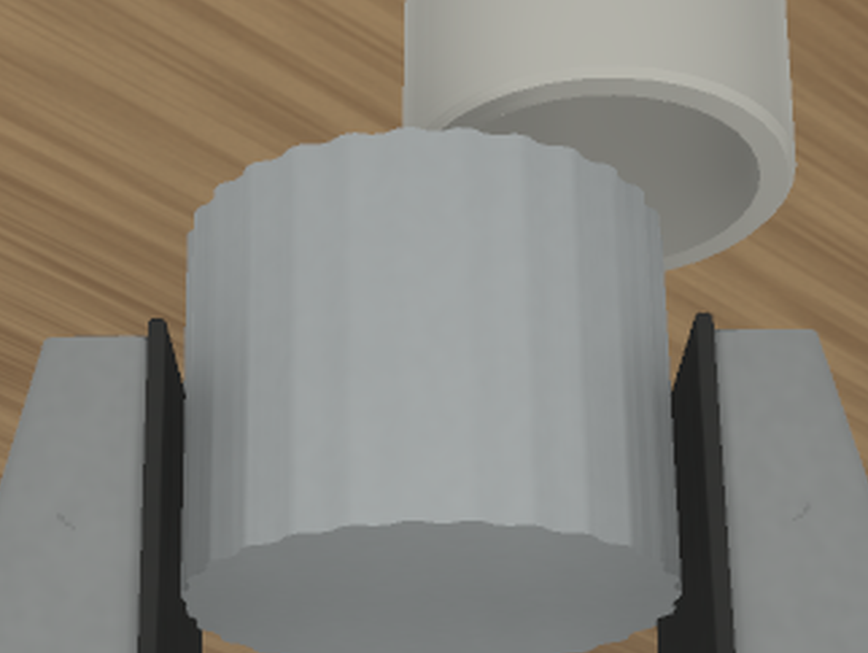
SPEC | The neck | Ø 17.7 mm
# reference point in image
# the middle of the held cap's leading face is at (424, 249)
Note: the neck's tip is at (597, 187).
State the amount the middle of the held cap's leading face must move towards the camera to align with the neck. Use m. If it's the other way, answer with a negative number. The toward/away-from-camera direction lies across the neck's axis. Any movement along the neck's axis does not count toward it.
0.002

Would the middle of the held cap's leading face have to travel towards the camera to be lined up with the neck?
yes

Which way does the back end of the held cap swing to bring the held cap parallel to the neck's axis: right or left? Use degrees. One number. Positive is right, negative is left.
-1

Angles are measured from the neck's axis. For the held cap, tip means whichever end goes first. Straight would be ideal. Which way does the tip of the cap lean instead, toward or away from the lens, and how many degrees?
Toward the lens, 3°

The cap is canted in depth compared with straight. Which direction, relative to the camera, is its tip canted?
Toward the camera
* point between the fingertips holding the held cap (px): (428, 397)
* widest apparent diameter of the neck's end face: 393 px
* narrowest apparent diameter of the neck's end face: 209 px
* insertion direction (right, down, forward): [0.01, -0.93, 0.36]
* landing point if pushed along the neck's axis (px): (425, 215)
